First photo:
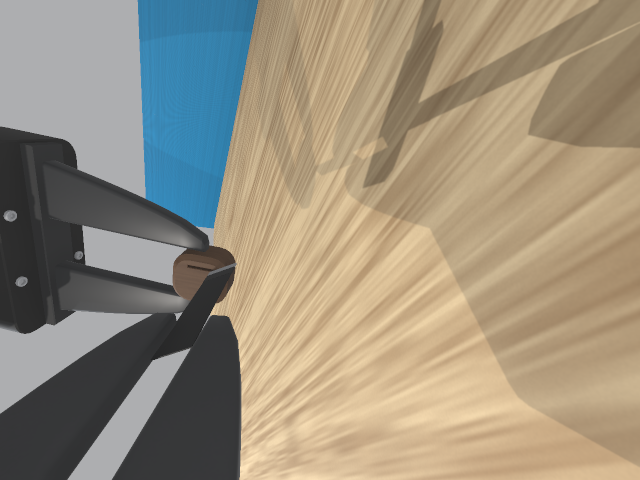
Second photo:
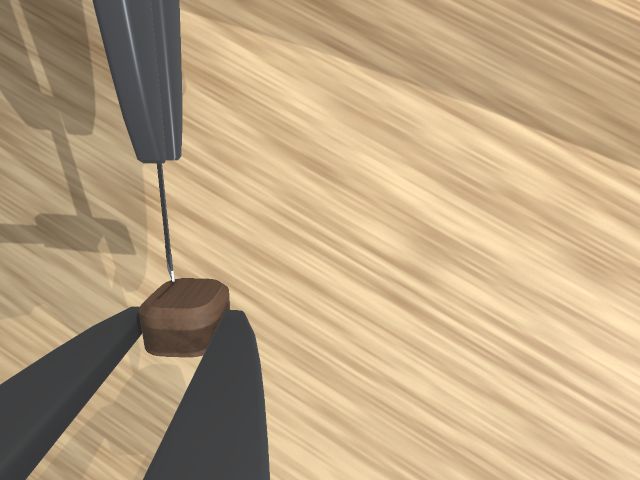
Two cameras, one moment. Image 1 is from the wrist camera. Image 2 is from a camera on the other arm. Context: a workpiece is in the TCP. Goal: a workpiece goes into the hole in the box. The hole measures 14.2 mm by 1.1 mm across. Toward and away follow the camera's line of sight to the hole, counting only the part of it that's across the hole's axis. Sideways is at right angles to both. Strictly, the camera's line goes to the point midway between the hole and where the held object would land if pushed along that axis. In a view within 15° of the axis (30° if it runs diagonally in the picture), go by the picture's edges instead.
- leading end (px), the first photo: (223, 268)
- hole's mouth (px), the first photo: (202, 269)
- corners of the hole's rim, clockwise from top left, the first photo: (187, 265), (217, 270), (217, 272), (187, 267)
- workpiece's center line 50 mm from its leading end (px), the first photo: (182, 334)
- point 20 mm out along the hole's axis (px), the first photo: (185, 289)
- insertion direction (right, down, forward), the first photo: [0.05, -0.36, 0.93]
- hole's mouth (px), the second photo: (167, 288)
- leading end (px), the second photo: (170, 275)
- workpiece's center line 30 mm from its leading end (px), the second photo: (162, 194)
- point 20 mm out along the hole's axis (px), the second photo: (159, 233)
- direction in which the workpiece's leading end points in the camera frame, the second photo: [-0.02, 0.96, 0.28]
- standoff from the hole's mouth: 0.8 mm
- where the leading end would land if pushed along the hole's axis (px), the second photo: (171, 277)
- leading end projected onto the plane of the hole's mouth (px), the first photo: (223, 267)

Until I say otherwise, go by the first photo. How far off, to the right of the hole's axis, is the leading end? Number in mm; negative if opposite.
7.2

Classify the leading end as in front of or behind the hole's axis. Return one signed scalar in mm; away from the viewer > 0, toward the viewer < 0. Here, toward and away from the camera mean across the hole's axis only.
-7.4

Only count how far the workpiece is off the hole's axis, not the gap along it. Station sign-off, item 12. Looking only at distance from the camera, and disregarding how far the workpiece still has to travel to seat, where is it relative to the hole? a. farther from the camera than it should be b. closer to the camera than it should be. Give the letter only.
b

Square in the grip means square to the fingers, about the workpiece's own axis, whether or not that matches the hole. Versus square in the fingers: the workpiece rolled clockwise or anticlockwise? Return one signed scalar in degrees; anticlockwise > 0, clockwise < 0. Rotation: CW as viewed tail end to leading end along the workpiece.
21.9

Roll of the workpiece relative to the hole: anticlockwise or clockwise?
anticlockwise

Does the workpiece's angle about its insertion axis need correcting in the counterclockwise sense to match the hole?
No.

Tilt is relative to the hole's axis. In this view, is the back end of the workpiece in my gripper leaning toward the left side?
No

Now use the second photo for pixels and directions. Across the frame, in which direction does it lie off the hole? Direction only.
right

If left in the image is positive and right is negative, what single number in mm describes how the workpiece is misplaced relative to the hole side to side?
-1.8 mm
